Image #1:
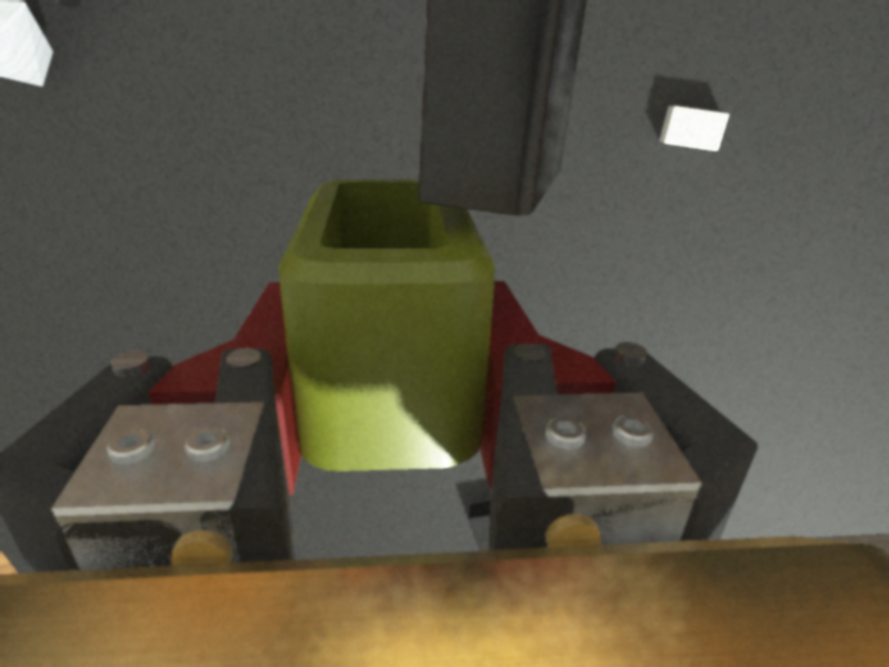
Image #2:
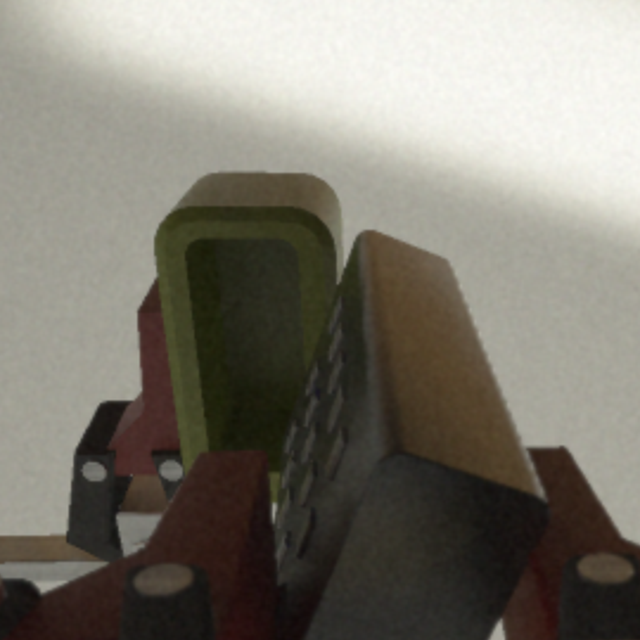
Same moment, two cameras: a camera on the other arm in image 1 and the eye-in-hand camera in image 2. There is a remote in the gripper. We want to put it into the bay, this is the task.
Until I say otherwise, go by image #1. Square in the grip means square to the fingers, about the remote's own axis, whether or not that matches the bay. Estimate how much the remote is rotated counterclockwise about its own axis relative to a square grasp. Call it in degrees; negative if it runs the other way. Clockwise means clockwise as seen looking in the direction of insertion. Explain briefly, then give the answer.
Across its tip, its midline runs from (451, 177) to (549, 189)
Square in the fingers, that would run from (450, 180) to (547, 185)
So it's rolled about 22° clockwise
Final answer: -22
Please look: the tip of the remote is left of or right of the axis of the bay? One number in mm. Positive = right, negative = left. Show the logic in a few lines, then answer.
Tip at (499, 183), bay at (385, 208)
Gap along the axis ≈ 4.1 mm
Pushed straight in, it lands at (497, 206)
Its miss has a component of 112.5 px right
Scale that way ≈ 5.72 px/mm
Offset = 112.5 / 5.72 = 19.7 mm
Final answer: +19.7
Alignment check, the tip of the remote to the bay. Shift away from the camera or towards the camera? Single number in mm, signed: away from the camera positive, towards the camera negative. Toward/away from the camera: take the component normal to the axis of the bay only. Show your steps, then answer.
Image #1: tip at (499, 183), bay at (385, 208)
Image #2: tip at (365, 358), bay at (251, 363)
Let g be the gap along the axis, d the offset away from image #1's camera, and s the offset to the right in image #1
s ≈ 19.7 mm
In image #1 it looks 4.4 mm out along the axis: 0.97 g + 0.25 d - 0.03 s = 4.4
In image #2 it looks -7.0 mm out along the axis: 0.37 g - 0.9 d - 0.25 s = -7.0
Solving: g = 4.1 mm, d = 4.0 mm
Final answer: -4.0
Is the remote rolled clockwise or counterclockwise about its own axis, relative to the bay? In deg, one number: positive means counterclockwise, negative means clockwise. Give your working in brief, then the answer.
Across its tip, its midline runs from (451, 177) to (549, 189)
Matched to the bay, that would run from (450, 180) to (547, 185)
So it's rolled about 22° clockwise
Final answer: -22
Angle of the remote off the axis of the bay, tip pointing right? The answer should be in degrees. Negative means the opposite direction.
-2
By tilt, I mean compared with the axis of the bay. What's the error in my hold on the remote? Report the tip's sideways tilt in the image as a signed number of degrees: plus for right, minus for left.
-2°
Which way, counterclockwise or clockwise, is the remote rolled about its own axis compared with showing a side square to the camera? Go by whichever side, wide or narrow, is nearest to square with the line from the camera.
Clockwise
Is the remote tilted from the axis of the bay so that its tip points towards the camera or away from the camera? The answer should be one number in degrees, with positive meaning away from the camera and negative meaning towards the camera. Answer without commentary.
0
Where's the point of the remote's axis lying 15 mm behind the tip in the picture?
(509, 89)
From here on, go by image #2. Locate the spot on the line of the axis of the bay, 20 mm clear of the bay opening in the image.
(237, 407)
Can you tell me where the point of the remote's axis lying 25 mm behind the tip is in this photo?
(370, 416)
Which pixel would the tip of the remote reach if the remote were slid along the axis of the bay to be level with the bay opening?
(366, 350)
